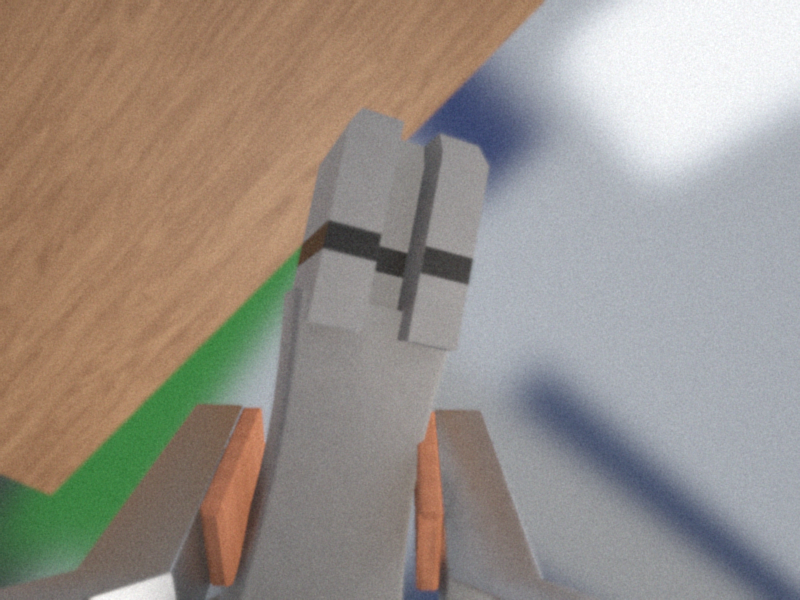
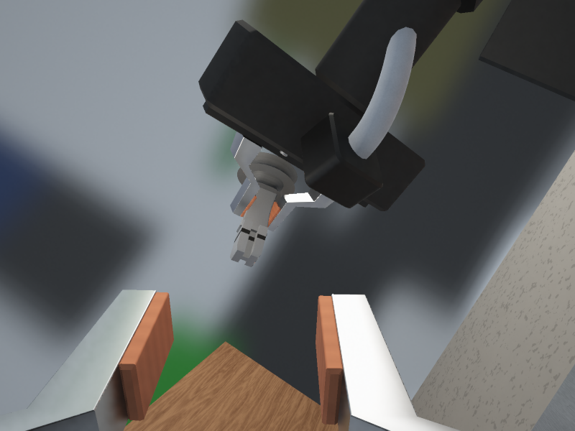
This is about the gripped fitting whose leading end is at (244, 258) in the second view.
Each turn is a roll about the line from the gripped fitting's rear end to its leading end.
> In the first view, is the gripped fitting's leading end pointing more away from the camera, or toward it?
Away

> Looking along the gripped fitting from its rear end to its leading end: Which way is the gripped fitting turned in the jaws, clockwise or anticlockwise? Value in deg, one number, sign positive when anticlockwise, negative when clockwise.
-18.9

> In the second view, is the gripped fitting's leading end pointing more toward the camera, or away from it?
Toward

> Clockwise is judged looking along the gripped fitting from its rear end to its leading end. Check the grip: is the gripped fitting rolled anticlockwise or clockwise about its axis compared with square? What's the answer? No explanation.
Clockwise

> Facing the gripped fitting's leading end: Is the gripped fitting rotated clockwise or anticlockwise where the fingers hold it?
Anticlockwise
